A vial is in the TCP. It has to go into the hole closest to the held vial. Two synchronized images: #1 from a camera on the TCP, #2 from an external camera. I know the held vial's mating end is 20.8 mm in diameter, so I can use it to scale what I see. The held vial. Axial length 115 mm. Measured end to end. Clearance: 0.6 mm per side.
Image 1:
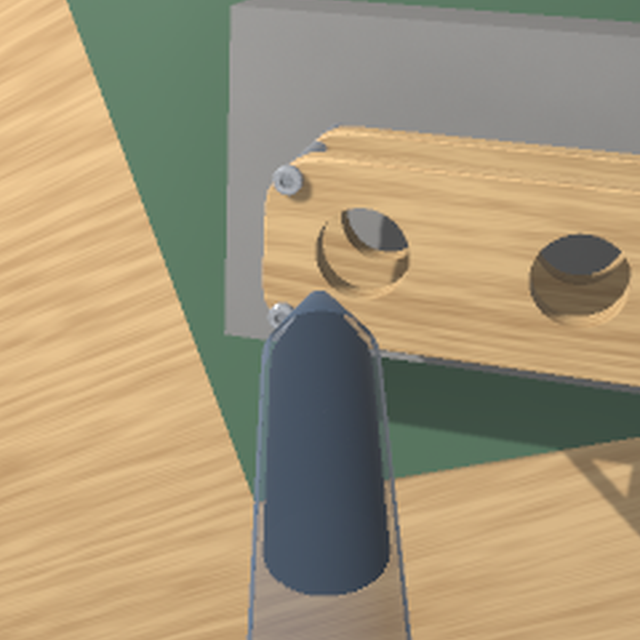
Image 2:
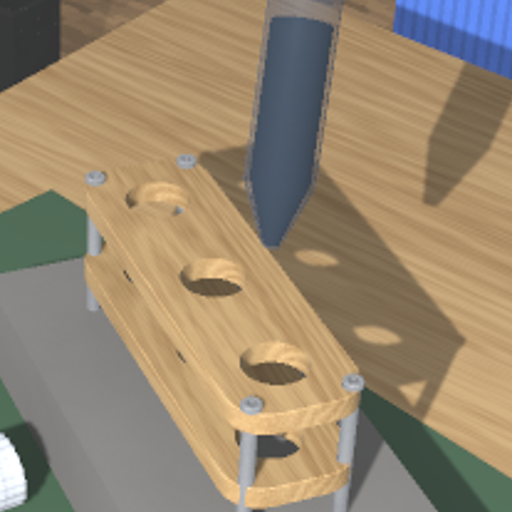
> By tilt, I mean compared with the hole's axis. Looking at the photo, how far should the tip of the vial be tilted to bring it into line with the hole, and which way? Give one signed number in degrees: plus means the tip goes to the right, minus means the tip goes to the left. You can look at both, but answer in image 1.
14°
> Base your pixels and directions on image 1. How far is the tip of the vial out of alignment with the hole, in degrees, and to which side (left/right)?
14 degrees, left
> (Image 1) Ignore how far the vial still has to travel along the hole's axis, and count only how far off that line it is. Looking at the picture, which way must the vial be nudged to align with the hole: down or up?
Down
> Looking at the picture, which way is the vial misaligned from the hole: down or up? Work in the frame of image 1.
Up
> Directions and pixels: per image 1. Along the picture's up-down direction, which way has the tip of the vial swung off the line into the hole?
Upward
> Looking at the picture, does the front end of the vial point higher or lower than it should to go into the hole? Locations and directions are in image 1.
higher
